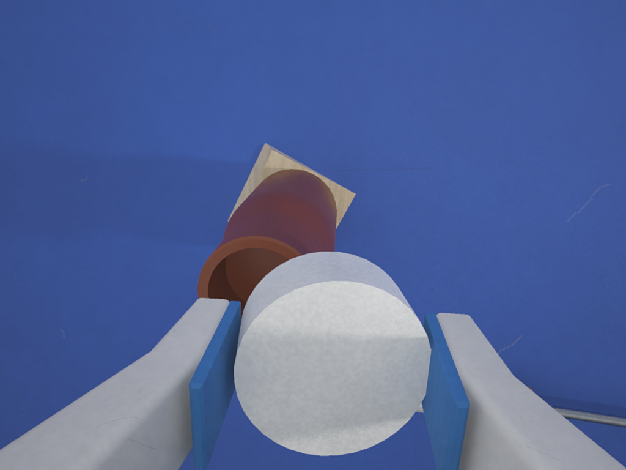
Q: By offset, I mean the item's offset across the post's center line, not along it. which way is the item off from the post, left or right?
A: right

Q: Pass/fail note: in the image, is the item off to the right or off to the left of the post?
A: Off to the right

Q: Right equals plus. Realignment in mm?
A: -14.3 mm

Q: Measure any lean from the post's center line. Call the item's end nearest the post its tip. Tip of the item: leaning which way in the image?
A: Left

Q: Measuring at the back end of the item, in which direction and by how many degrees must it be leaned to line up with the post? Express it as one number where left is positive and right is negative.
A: +8°

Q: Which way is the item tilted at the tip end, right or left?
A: Left

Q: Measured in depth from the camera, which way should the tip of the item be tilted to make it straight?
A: Toward the camera
